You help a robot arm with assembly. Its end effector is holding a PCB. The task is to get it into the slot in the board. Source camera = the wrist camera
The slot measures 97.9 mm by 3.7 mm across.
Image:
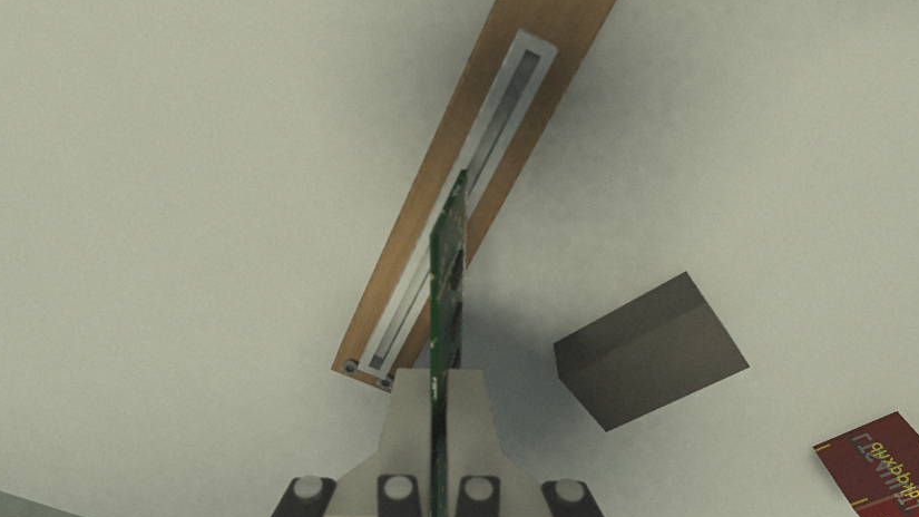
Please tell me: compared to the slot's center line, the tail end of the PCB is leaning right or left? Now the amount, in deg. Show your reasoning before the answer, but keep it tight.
Leading end at (459, 338)
30 mm back along its center line: (437, 419)
If it were straight, that would be at (452, 419)
The difference has a component of 14.2 px left
At about 4.48 px/mm, that's 14.2 / 4.48 = 3.2 mm
Its tail end leans asin(3.2 / 30) = 6° that way, so its leading end points right
=> 6 degrees left
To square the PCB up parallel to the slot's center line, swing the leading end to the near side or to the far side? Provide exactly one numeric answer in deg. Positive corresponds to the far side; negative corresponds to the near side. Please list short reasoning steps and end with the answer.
Leading end at (459, 338)
30 mm back along its center line: (437, 419)
If it were straight, that would be at (452, 419)
The difference has a component of 2.1 px to the far side
At about 3.27 px/mm, that's 2.1 / 3.27 = 0.6 mm
Its tail end leans asin(0.6 / 30) = 1° that way, so its leading end points to the near side
=> +1
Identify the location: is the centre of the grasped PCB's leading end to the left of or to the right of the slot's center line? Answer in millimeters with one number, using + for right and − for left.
+8.8
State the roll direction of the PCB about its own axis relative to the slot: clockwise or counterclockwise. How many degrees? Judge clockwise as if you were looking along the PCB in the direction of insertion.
24 degrees counterclockwise
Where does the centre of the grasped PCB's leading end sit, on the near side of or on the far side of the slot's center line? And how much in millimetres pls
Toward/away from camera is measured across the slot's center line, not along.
26.2 mm to the far side
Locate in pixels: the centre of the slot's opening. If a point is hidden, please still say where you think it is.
(440, 237)
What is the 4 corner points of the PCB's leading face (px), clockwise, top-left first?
(461, 179), (468, 179), (458, 455), (453, 454)
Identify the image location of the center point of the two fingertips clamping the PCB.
(439, 404)
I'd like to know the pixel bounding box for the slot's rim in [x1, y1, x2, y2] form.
[368, 51, 540, 369]
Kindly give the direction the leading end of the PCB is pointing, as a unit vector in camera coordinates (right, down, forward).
[0.20, -0.49, 0.85]
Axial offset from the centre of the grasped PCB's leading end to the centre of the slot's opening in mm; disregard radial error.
6.4 mm
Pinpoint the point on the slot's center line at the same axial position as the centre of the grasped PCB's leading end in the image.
(437, 249)
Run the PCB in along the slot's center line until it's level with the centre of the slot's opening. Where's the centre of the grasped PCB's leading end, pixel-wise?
(461, 324)
